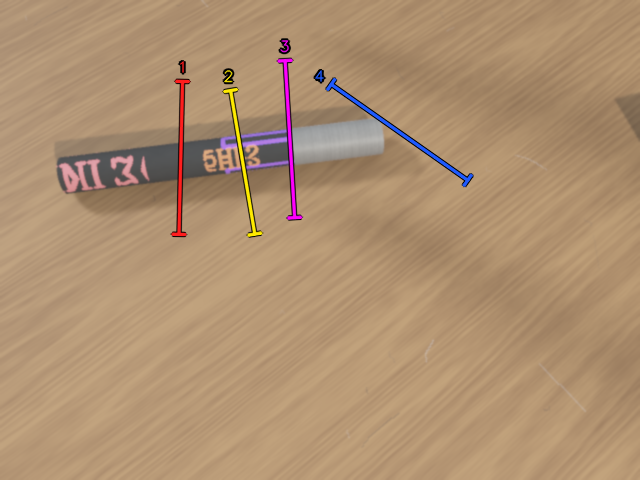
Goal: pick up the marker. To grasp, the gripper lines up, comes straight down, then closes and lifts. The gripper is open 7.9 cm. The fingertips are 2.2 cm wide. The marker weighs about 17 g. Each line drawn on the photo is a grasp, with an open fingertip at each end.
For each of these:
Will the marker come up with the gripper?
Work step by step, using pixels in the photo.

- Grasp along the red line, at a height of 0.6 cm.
Open fingertips: (182, 81) and (179, 234)
Way in: clear.
The fingers overlap it by 1.0 cm from their tips.
Width at the pads: 1.5 cm
Once gripped, the pads press on it head-on.
Weight: about 17 g
Center of mass: (225, 155), 2.0 cm horizontally from the middle of where it's gripped
The pads can hold that.
Answer: Yes.
